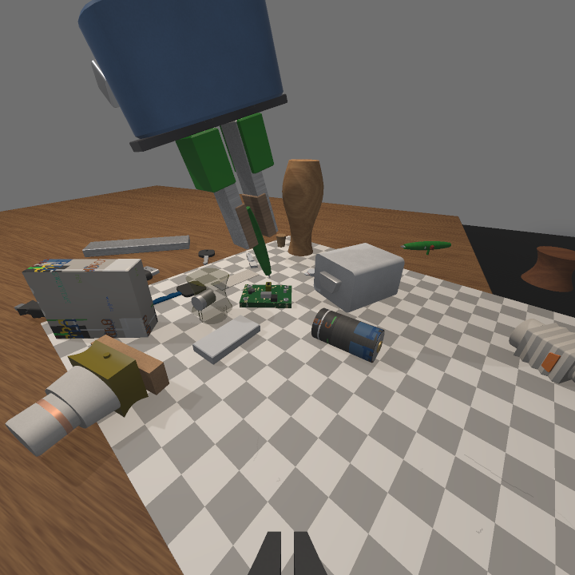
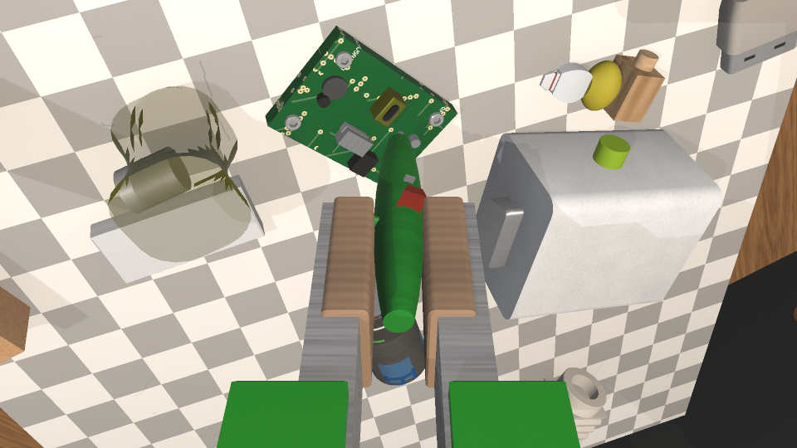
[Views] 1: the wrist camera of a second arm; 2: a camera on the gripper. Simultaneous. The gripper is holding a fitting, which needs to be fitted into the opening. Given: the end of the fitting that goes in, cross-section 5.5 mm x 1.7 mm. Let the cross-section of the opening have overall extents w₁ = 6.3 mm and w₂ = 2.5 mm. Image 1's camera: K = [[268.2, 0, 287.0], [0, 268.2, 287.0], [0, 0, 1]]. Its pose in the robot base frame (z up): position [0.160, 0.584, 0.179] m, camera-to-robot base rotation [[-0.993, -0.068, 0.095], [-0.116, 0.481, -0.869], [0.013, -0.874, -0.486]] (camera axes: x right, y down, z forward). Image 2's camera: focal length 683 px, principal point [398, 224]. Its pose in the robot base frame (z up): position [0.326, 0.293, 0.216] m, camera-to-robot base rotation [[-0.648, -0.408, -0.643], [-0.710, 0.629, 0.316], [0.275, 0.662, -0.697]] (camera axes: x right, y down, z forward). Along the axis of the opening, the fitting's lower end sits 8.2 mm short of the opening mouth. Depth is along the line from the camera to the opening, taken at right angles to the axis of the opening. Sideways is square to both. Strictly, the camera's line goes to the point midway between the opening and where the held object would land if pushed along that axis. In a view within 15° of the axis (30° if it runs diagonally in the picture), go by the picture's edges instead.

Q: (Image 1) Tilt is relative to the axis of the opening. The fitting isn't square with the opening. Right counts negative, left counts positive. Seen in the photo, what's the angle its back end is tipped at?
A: 15°

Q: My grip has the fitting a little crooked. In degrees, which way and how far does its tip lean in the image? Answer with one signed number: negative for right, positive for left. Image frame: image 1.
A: -15°

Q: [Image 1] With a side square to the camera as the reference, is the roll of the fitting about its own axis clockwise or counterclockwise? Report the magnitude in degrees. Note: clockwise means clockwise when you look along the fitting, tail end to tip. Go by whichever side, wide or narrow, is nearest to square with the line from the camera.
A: Unclear from this view: probably between 44° clockwise and 41° counterclockwise. A closer look or another angle would help.

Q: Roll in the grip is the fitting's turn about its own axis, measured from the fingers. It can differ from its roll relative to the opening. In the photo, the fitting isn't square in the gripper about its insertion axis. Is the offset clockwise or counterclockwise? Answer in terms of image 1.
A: Clockwise

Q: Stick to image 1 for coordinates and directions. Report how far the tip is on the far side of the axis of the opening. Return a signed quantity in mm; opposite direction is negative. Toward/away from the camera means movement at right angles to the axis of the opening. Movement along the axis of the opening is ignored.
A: -2

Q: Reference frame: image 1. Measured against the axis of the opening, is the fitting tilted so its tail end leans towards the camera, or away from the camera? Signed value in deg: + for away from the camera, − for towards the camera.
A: -7

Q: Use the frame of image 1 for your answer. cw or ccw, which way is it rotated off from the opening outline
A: ccw
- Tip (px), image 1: [269, 277]
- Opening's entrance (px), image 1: [268, 283]
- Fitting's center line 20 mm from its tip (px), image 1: [264, 261]
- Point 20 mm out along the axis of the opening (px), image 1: [268, 266]
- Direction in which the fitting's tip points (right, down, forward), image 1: [0.23, 0.77, 0.59]
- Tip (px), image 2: [398, 134]
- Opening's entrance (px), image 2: [390, 113]
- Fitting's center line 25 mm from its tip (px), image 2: [398, 183]
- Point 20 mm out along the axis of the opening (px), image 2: [409, 151]
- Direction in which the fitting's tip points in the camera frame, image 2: [0.00, -0.65, 0.76]
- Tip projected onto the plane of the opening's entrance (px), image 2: [391, 119]
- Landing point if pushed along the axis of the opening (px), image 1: [269, 284]

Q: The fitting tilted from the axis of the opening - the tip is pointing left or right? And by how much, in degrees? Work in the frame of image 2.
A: 14° right

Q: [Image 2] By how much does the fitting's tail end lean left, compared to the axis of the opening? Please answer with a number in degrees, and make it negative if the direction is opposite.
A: +14
